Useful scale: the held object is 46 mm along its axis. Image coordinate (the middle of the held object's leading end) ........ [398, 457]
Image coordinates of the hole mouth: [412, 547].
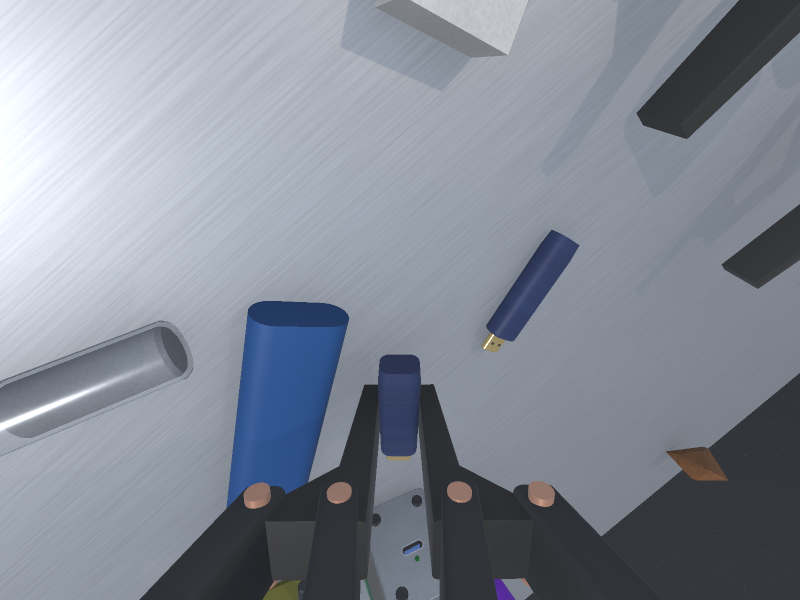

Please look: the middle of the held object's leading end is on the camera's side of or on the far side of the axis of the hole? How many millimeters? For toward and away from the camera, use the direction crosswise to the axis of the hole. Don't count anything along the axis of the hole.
Far side, 7 mm
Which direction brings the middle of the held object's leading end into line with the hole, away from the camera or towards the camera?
Towards
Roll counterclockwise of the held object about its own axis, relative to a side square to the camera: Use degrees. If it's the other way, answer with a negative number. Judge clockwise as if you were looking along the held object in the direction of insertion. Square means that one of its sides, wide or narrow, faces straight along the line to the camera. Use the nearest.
1
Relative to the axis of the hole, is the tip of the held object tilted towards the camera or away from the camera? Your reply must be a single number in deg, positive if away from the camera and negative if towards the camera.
3
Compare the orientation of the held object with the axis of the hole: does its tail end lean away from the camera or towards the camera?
Towards
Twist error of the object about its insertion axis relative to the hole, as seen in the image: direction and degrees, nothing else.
clockwise 23°
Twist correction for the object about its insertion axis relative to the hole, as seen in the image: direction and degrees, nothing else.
counterclockwise 23°
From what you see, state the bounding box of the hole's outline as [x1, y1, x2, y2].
[402, 540, 422, 554]
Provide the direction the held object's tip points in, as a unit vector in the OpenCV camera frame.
[-0.01, 0.81, 0.59]
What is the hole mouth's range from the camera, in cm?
17.4 cm
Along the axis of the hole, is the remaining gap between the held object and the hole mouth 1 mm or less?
No
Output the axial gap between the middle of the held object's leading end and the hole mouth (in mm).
50 mm
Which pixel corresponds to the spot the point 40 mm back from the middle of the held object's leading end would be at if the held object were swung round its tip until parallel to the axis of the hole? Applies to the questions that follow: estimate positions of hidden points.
[398, 373]
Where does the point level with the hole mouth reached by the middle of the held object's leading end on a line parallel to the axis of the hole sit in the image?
[398, 527]
